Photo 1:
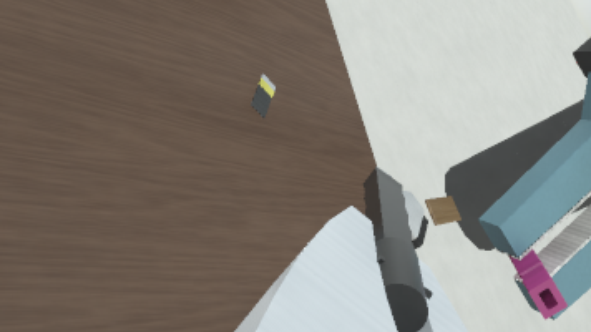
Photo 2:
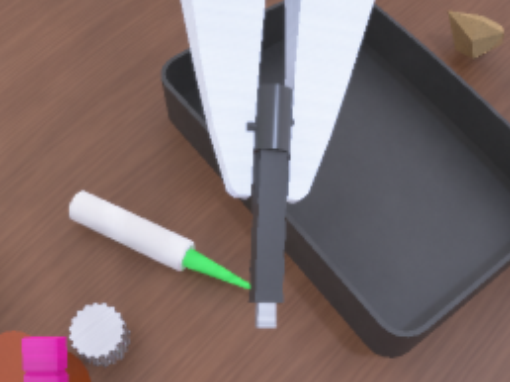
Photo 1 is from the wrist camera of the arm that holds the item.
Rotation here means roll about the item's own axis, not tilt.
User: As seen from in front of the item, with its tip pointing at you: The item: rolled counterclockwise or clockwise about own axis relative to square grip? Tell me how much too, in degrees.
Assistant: 4° clockwise
